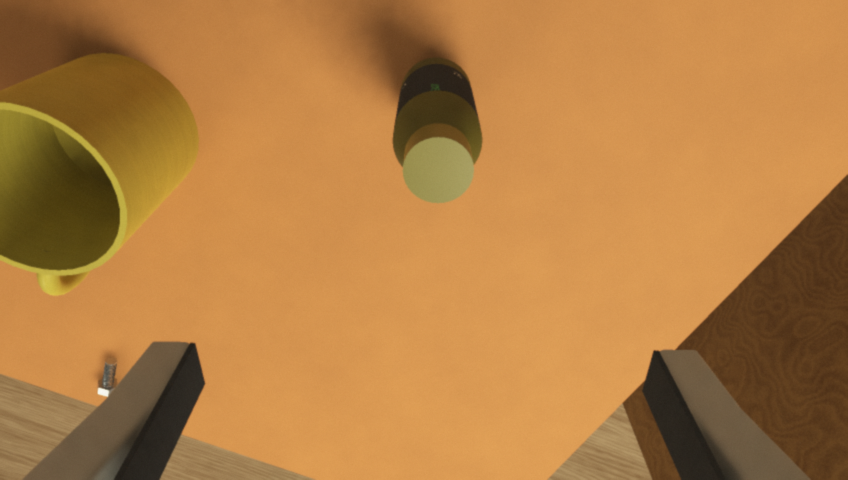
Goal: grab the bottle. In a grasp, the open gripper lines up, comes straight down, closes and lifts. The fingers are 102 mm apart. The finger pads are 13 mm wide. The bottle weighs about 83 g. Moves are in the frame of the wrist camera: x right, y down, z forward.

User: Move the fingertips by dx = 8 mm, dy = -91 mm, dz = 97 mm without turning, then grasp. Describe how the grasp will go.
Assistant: The fingers miss it, and close on air.

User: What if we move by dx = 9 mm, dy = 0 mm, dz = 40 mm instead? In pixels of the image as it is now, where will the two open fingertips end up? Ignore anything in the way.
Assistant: [283, 334] and [624, 339]

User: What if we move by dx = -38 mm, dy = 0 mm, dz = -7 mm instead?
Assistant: [12, 370] and [485, 378]
